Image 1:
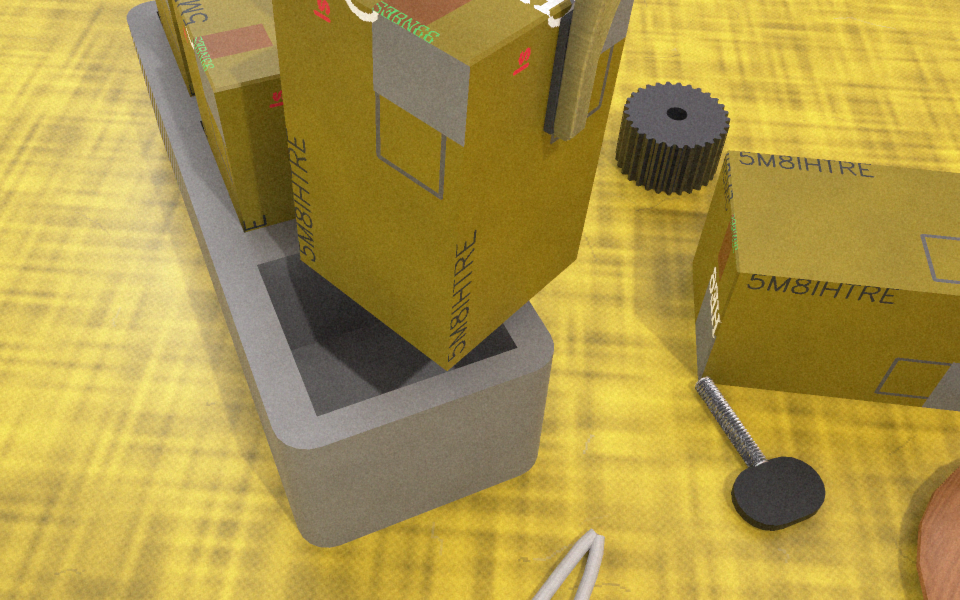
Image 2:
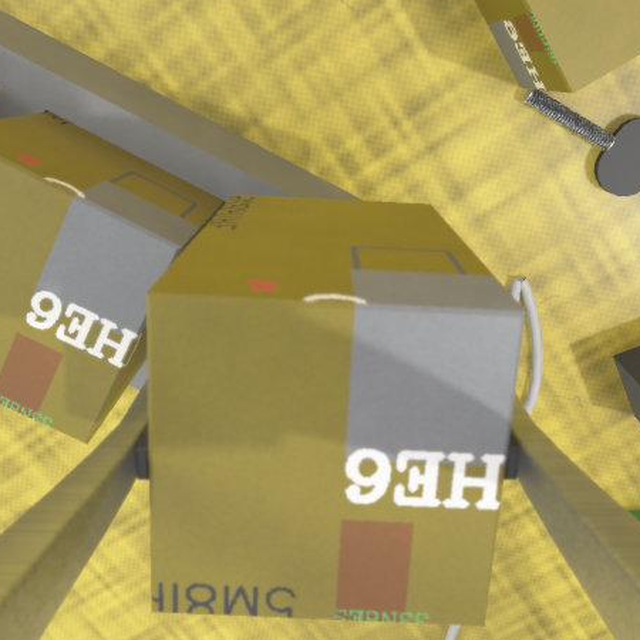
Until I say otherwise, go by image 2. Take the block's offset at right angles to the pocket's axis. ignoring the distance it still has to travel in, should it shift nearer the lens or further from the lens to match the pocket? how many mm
further from the lens, 17.9 mm
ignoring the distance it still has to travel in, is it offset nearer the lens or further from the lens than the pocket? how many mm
nearer the lens, 17.9 mm
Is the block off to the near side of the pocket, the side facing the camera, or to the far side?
near
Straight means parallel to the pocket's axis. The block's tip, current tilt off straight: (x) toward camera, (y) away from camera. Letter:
y
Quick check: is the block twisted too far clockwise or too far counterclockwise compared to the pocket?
counterclockwise
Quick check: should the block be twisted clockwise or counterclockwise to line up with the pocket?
clockwise
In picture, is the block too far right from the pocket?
Yes
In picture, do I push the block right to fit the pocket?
No
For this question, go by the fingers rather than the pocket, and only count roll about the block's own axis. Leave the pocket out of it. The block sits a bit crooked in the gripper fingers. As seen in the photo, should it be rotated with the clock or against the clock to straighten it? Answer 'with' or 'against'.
against
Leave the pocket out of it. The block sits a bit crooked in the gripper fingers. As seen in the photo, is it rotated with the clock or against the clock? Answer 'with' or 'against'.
with
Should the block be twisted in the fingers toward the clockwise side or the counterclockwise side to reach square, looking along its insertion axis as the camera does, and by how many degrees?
the counterclockwise side, 2.9 degrees
